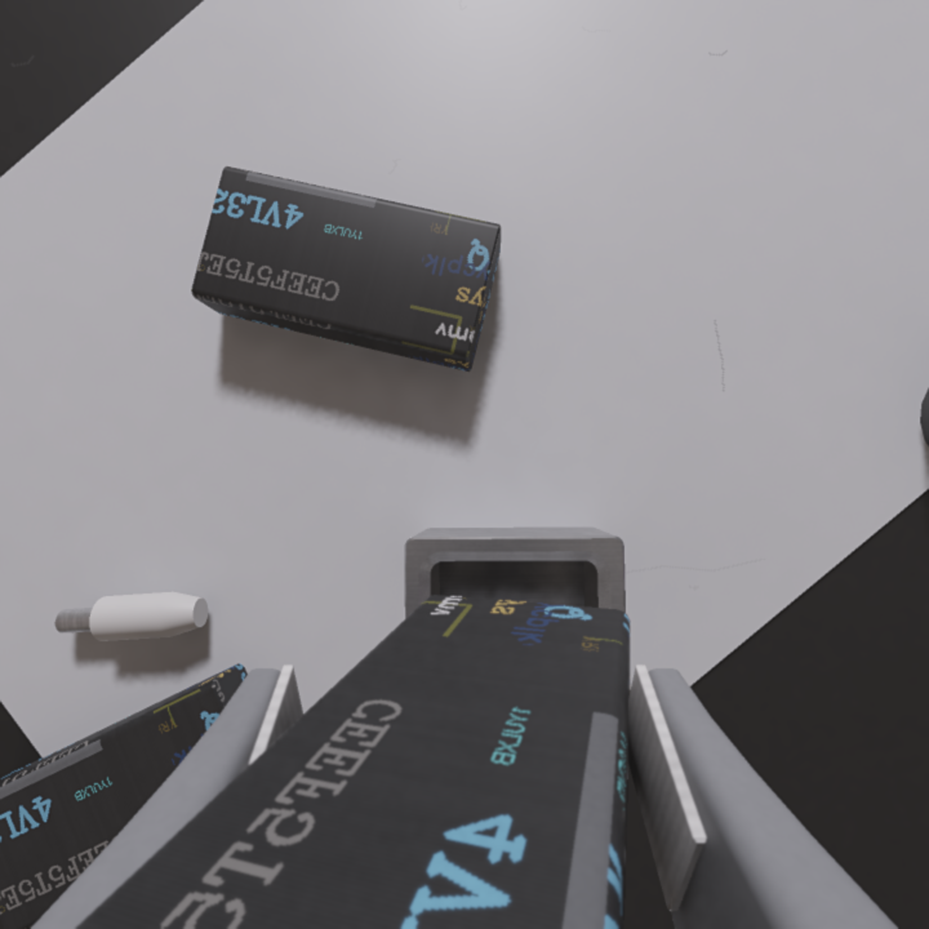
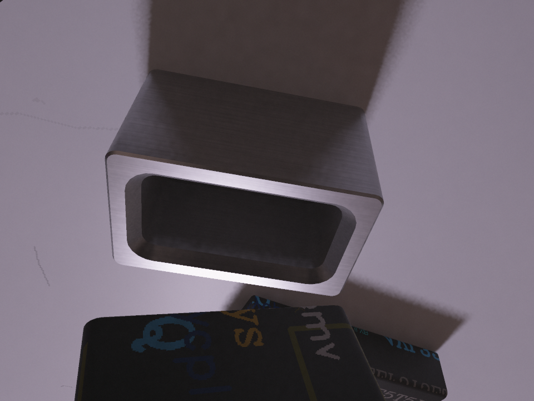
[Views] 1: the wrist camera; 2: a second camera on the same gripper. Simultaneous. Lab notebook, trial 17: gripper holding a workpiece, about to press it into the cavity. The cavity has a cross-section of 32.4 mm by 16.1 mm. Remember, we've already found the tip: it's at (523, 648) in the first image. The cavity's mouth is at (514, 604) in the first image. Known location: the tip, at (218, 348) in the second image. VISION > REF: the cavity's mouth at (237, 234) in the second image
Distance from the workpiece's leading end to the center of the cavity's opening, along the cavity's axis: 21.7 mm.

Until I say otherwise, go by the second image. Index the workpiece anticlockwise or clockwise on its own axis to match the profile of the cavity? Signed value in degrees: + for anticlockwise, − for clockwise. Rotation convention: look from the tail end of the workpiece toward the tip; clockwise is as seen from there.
0.6
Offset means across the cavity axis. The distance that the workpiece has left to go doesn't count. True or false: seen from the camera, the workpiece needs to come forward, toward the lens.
False
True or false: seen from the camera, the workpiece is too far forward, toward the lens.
True
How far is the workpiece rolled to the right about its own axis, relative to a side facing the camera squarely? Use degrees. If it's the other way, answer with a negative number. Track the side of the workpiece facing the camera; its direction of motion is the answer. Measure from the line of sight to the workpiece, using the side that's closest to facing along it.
12.3
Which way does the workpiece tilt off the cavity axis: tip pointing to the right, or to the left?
Left
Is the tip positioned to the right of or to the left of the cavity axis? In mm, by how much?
Left, 0.6 mm
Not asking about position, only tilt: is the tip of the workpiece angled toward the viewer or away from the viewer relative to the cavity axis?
Away
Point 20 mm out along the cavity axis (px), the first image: (518, 631)
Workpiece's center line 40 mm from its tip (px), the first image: (427, 853)
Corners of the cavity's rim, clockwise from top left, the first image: (428, 562), (599, 561), (601, 648), (429, 647)
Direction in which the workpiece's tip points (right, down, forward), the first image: [0.30, -0.11, 0.95]
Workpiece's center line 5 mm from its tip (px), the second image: (224, 384)
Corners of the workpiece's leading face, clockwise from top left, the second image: (87, 317), (342, 304), (316, 371), (92, 393)
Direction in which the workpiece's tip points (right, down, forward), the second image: [-0.22, -0.57, 0.79]
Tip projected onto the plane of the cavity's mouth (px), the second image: (235, 225)
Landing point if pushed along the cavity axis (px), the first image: (517, 615)
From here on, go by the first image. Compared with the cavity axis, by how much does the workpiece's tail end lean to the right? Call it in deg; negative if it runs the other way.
-14.0
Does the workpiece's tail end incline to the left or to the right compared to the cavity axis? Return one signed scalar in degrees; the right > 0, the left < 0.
-14.0
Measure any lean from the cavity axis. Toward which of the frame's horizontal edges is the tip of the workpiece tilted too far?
Toward the top edge
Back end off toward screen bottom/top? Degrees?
Toward screen bottom, 8.7°
